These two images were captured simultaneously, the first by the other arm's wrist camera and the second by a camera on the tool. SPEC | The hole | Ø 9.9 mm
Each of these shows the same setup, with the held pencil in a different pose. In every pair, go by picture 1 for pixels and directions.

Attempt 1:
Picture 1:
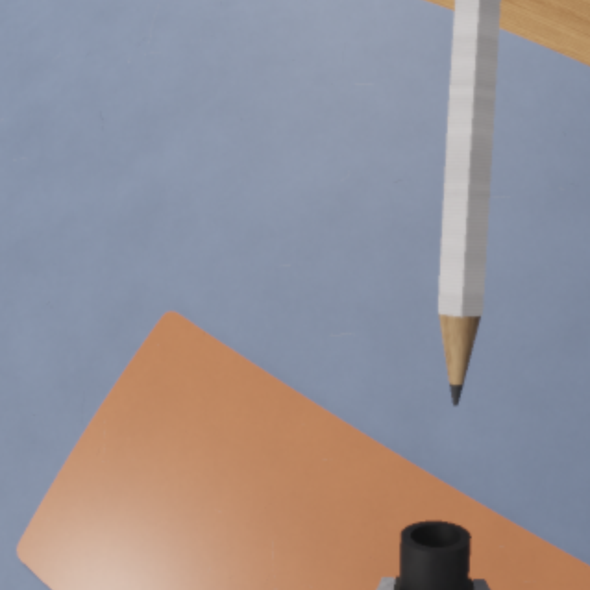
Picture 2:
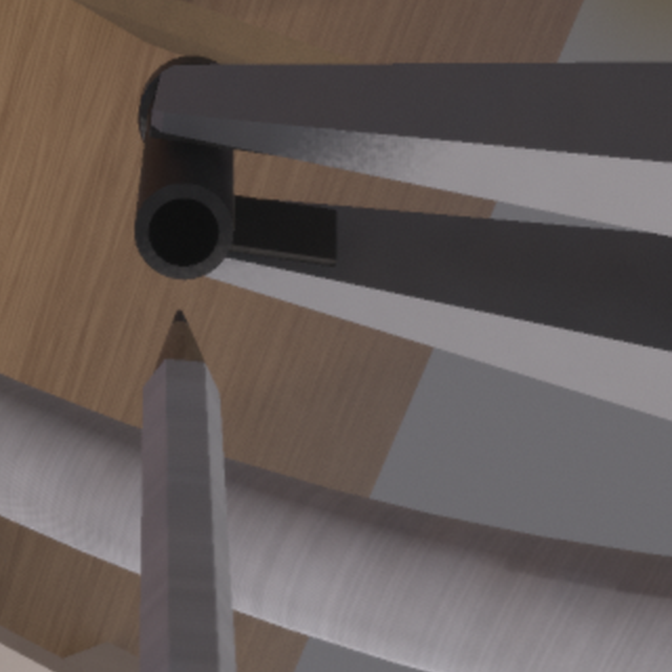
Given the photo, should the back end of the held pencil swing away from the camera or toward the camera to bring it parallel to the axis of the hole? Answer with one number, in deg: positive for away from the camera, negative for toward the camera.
3

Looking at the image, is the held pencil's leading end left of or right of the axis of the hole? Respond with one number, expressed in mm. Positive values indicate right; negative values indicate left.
2.8

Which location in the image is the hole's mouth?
(435, 535)

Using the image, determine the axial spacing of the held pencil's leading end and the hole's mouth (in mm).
26.5 mm

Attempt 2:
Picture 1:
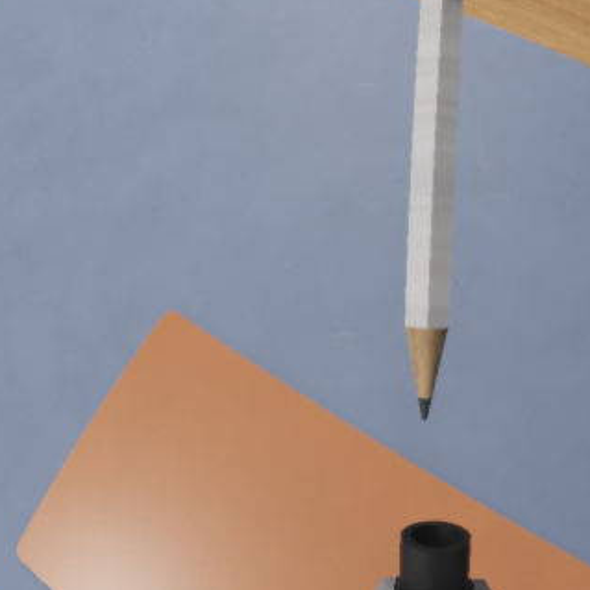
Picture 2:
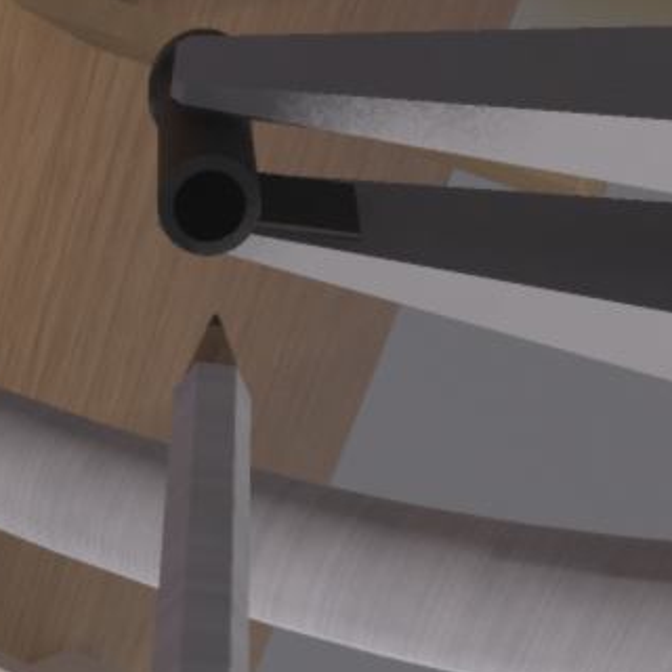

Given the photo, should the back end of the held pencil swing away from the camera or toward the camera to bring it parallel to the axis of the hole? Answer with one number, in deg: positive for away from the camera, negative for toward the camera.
-3

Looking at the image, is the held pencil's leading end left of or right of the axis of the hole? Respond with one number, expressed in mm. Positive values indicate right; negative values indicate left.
-2.8

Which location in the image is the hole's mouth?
(435, 535)

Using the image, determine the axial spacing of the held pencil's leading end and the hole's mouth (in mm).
23.8 mm

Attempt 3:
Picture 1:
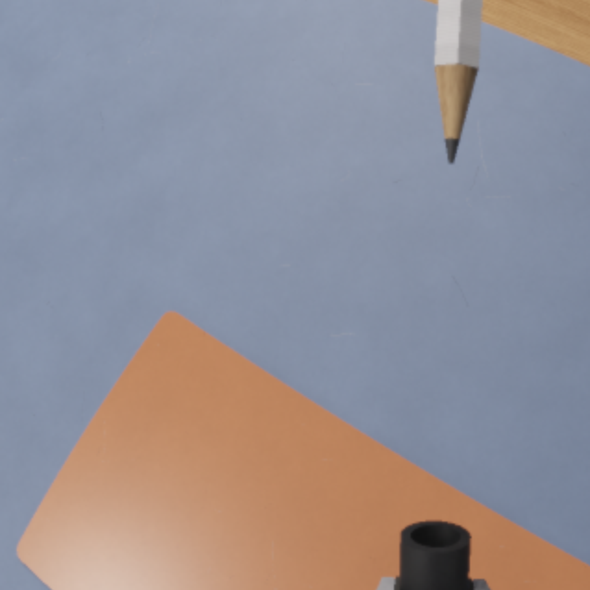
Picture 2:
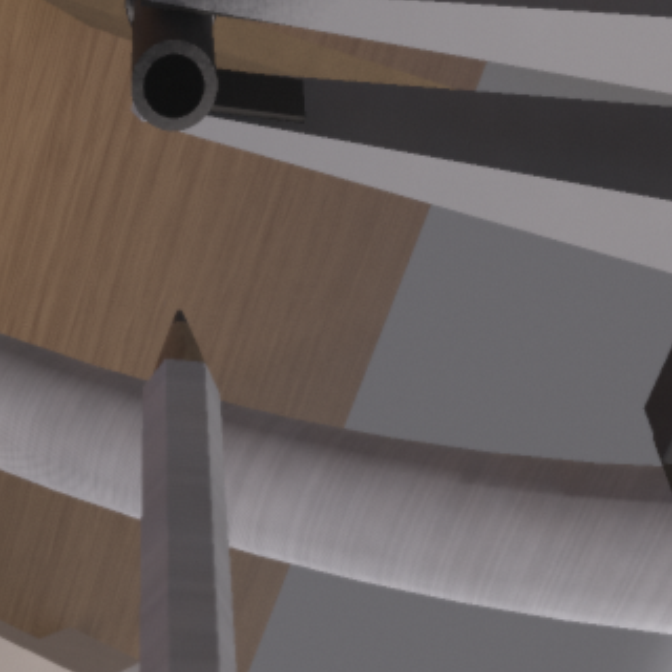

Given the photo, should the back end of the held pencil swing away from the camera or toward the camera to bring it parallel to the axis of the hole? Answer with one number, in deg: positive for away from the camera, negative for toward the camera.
0

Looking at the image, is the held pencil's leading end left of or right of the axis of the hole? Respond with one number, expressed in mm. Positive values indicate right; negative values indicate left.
0.0

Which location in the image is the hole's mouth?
(435, 535)

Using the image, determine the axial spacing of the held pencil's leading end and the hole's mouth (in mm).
70.0 mm

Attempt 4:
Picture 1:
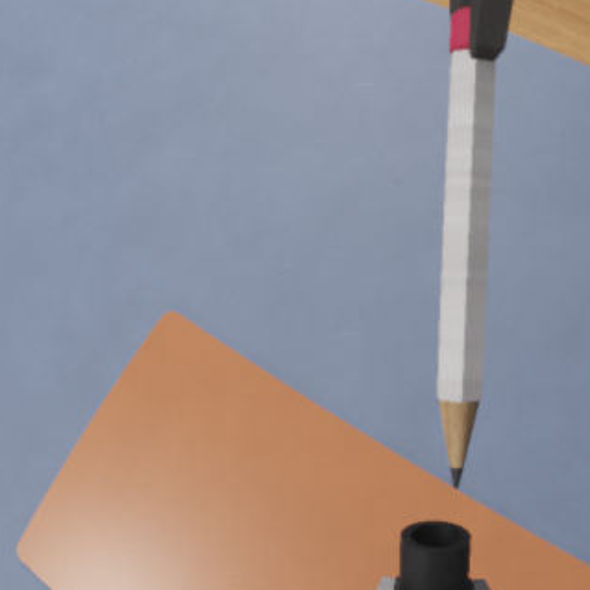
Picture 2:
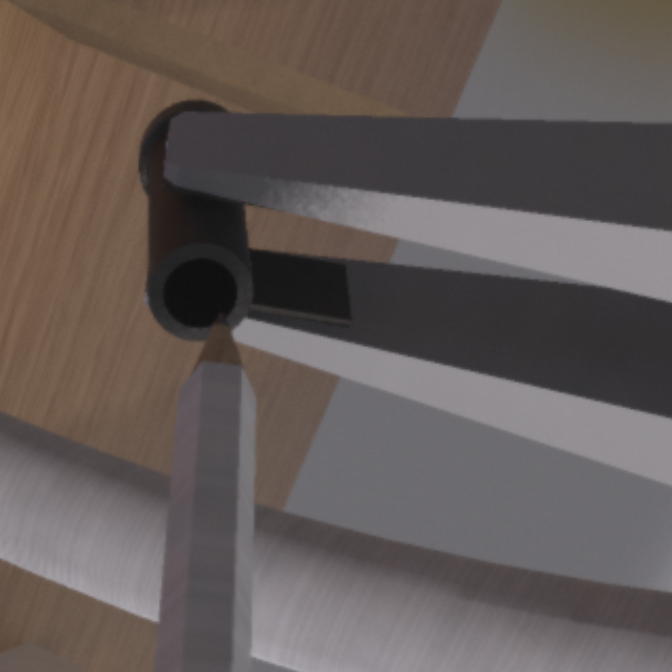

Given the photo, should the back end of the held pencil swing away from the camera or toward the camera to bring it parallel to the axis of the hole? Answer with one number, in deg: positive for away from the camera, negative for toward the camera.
-4

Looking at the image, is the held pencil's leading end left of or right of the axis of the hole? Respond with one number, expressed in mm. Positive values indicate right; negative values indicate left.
3.5

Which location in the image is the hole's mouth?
(435, 535)

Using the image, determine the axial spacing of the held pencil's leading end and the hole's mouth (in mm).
11.1 mm

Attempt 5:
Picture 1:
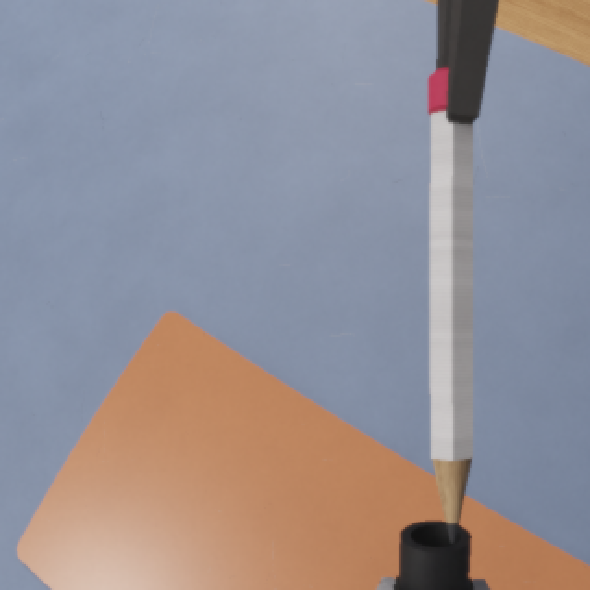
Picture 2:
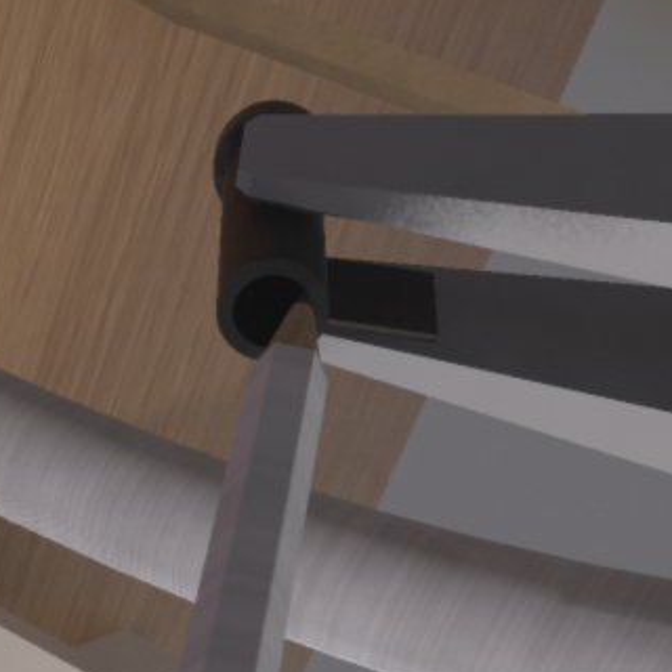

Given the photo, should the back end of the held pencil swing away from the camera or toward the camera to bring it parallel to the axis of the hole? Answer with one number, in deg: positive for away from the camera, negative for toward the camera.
-7

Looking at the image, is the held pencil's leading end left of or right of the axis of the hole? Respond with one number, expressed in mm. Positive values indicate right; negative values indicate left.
3.3

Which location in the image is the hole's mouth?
(435, 535)

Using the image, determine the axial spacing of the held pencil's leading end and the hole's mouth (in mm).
0.4 mm
